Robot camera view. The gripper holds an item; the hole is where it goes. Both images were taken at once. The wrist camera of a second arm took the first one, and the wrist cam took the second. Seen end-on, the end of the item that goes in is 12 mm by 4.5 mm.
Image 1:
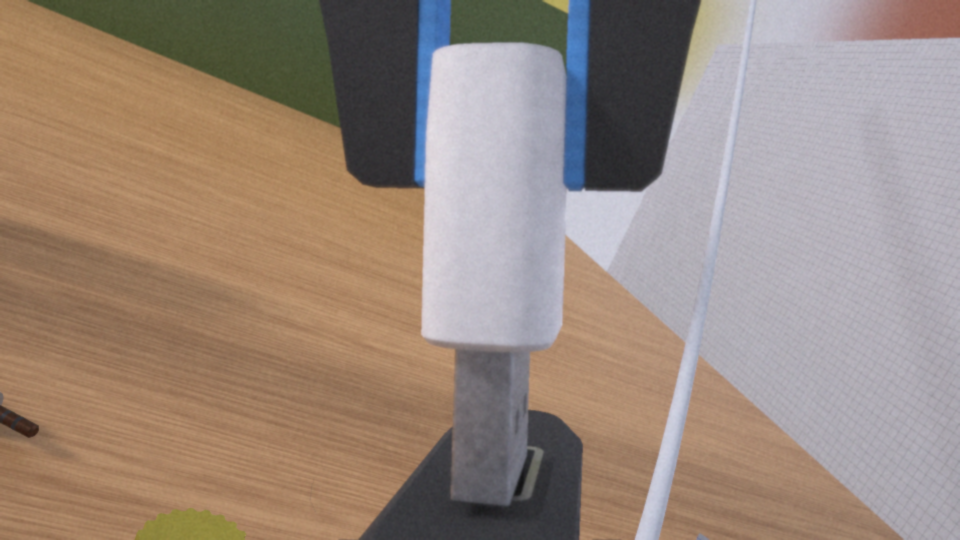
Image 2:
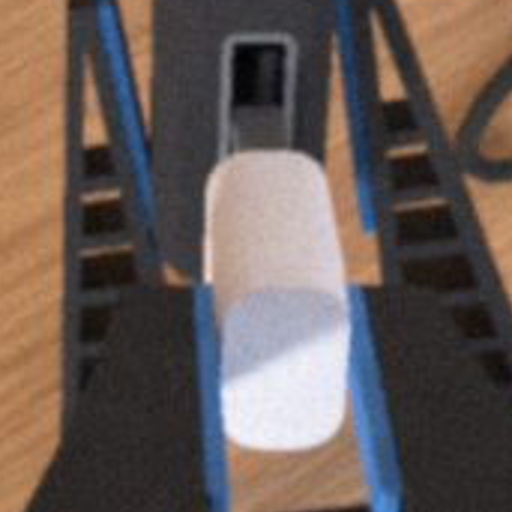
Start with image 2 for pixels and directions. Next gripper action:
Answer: Shift the item 0.9 mm right and 5.4 mm closer to the camera. Then push it straight in.
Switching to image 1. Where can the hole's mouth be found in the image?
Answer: (501,469)
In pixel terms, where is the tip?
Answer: (492,477)
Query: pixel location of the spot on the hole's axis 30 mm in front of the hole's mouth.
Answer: (511,140)
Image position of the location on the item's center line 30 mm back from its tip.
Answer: (503,116)
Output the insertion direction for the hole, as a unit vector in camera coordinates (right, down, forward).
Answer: [-0.03, 1.00, 0.05]
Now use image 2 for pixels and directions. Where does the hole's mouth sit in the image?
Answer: (256,104)
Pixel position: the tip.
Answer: (255,164)
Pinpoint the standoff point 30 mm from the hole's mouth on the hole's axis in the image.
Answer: (281,274)
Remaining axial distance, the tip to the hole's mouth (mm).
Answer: 1.2 mm
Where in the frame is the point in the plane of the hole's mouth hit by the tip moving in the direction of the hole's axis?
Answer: (254,158)
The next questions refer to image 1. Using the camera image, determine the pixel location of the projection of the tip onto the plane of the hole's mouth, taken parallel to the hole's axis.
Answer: (491,491)
